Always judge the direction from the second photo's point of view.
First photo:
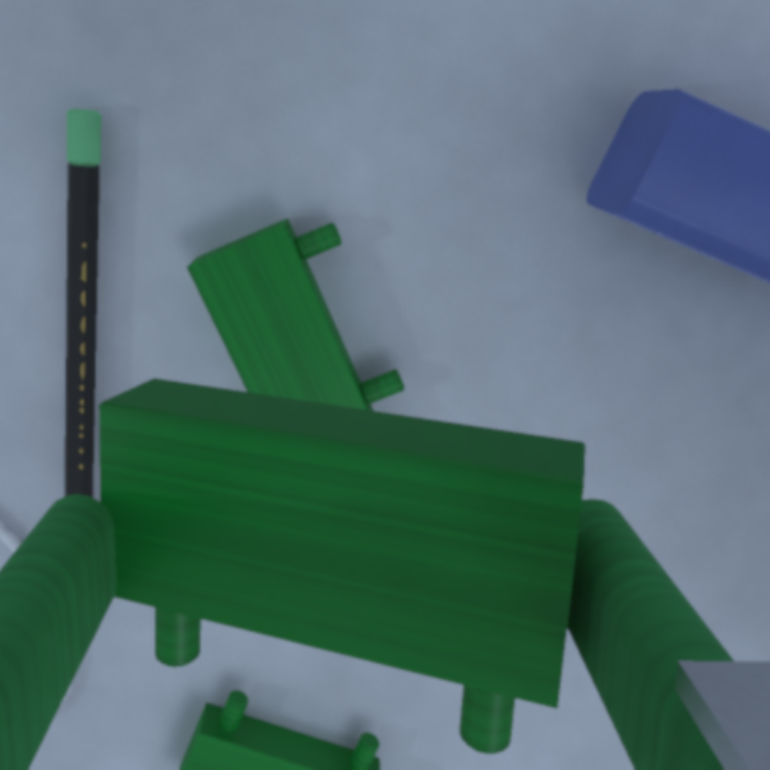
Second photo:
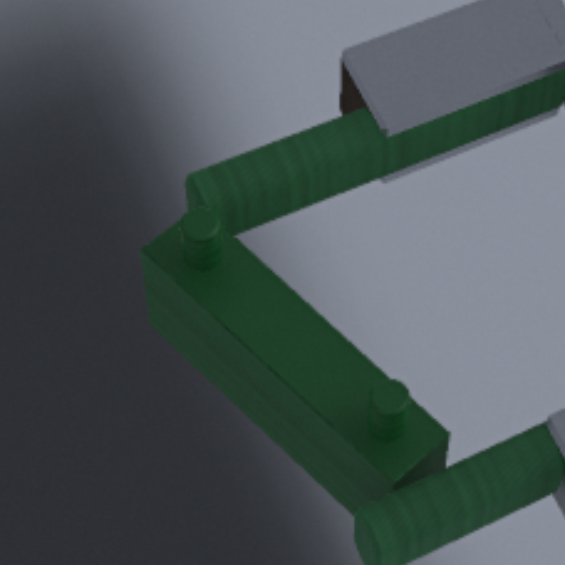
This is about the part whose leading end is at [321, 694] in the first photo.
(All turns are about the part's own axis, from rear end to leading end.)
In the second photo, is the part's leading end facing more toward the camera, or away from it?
toward
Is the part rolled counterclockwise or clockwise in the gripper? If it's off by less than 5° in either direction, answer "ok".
counterclockwise
